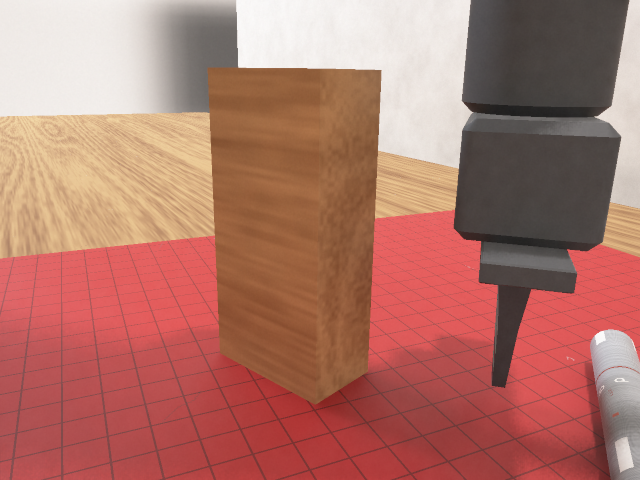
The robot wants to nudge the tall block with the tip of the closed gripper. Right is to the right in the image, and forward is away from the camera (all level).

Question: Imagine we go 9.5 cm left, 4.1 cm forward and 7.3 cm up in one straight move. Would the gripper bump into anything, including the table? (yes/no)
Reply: yes
